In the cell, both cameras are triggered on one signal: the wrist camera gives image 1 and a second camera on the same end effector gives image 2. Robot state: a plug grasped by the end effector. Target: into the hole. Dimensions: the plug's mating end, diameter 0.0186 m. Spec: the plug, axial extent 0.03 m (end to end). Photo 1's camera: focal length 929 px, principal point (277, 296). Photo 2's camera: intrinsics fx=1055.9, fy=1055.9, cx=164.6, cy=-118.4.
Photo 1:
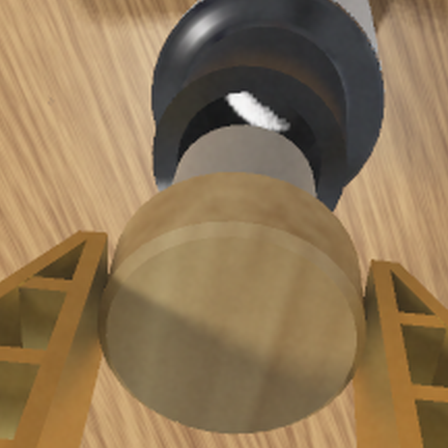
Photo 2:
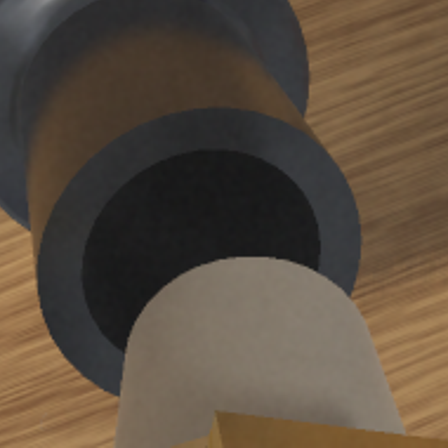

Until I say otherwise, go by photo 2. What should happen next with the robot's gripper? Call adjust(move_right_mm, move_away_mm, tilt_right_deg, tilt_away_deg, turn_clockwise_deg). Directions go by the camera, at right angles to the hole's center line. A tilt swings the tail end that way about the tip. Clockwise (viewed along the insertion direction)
adjust(-0.4, -0.7, 10, 1, 0)
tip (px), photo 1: (244, 189)
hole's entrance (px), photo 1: (249, 164)
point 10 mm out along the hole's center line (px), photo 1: (241, 188)
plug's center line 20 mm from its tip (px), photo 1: (236, 282)
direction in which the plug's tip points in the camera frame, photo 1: [0.01, -0.58, 0.81]
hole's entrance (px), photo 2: (203, 262)
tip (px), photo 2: (249, 366)
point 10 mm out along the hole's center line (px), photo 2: (233, 341)
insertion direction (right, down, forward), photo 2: [-0.18, -0.20, 0.96]
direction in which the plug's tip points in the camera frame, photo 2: [0.00, -0.25, 0.97]
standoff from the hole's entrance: 12.1 mm
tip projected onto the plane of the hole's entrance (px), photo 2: (210, 268)
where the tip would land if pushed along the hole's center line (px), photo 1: (253, 160)
